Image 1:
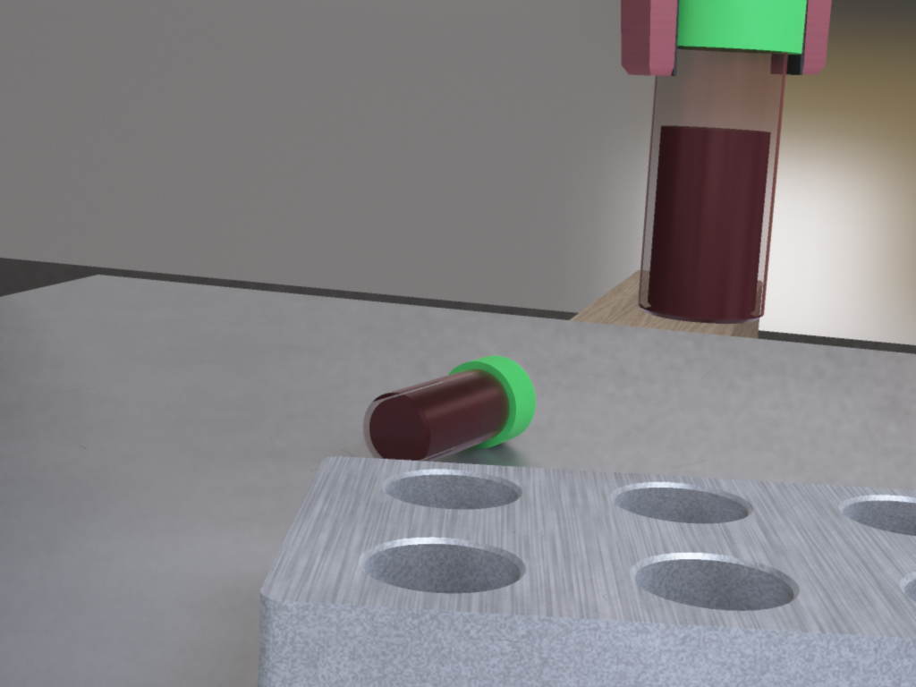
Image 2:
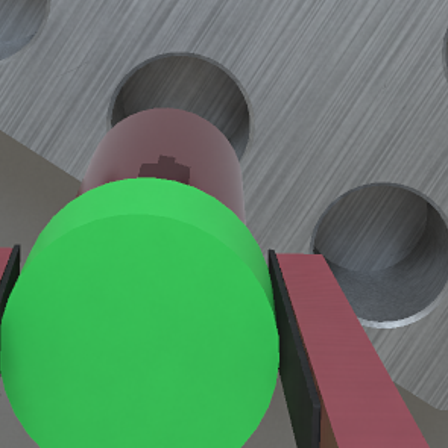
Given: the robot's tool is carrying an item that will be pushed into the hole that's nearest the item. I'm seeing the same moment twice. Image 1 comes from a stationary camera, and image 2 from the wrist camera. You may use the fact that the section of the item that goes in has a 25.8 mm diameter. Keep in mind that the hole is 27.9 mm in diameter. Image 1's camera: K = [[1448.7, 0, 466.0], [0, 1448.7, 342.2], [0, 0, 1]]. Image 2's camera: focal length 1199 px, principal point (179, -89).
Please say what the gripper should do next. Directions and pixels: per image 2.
Move the item 1.3 mm right. Then slide it straight in.
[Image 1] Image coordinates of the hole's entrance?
(681, 501)
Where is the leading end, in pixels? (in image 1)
(700, 313)
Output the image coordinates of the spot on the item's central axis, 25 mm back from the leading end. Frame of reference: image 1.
(710, 192)
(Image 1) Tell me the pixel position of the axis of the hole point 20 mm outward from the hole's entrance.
(688, 409)
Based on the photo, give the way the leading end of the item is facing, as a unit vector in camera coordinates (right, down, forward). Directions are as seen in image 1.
[-0.05, 0.98, 0.18]
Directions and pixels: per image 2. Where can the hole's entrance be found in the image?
(180, 125)
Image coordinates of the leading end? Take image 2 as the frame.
(165, 182)
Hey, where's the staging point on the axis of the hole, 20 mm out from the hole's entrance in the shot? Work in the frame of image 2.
(177, 150)
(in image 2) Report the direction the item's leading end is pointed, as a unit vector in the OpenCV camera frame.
[0.03, -0.05, 1.00]
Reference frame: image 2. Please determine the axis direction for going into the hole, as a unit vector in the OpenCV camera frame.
[0.03, -0.05, 1.00]
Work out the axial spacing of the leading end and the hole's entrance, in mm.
39.9
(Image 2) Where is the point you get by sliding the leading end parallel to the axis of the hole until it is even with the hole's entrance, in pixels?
(173, 128)
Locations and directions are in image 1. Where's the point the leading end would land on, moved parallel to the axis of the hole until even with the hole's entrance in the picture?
(684, 500)
